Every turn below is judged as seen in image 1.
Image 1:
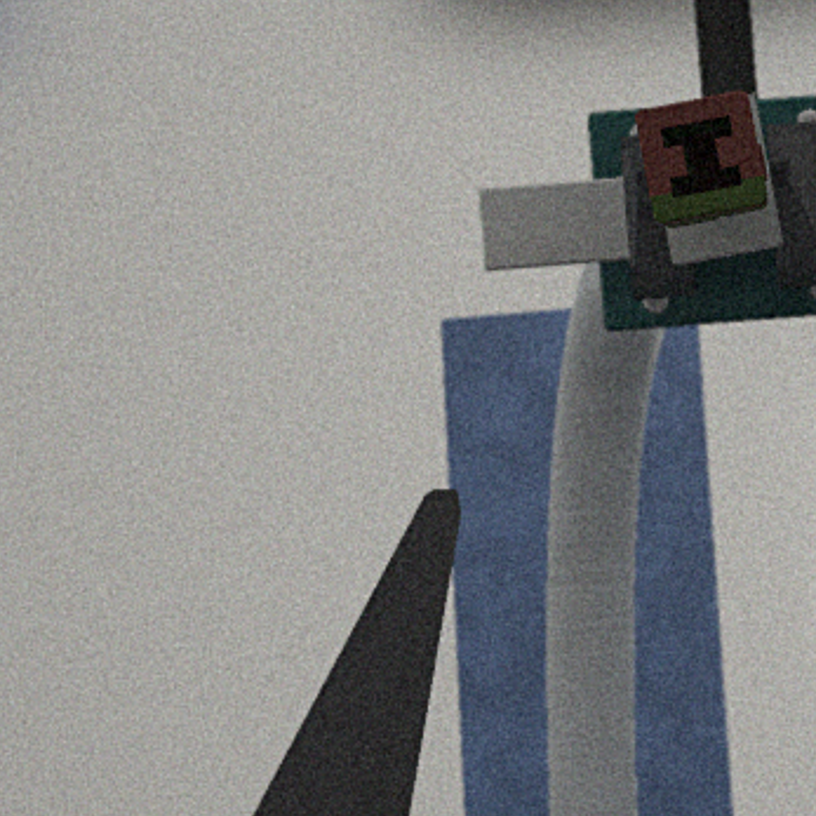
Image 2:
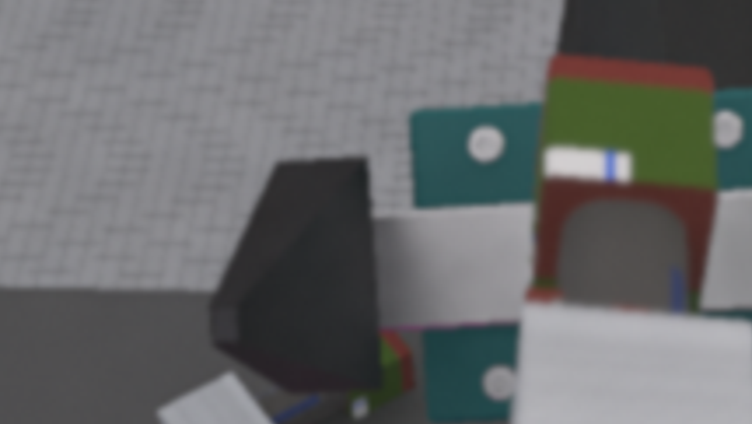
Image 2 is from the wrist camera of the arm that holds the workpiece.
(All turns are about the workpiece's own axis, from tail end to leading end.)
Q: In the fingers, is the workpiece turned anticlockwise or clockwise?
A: anticlockwise

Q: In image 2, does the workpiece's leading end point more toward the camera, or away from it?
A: away
